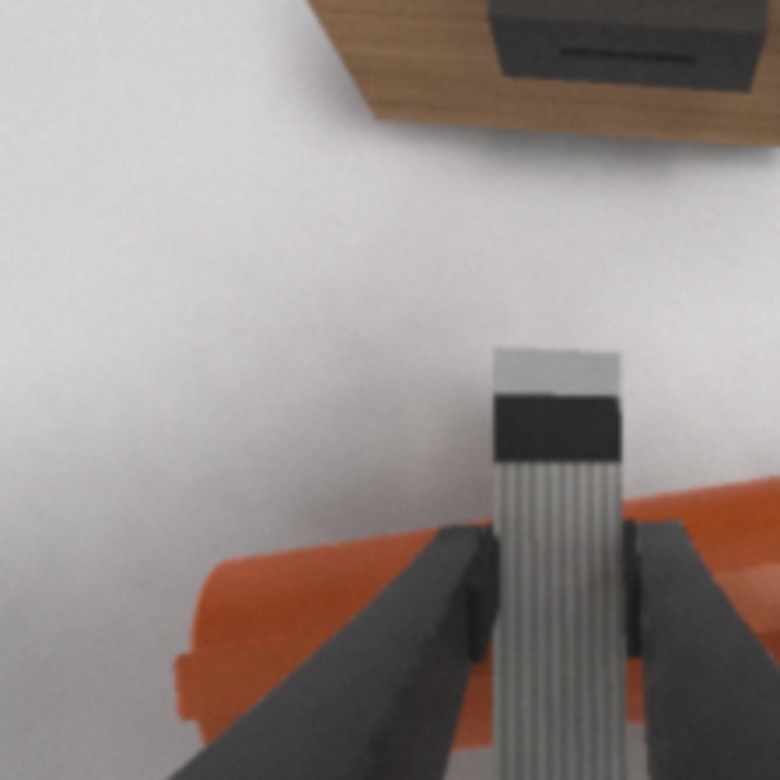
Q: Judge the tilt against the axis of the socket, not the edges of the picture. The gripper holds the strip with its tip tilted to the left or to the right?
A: The tip is tilted to the left.

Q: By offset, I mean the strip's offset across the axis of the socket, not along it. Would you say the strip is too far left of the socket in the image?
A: Yes

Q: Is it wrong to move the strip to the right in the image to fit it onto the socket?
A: No
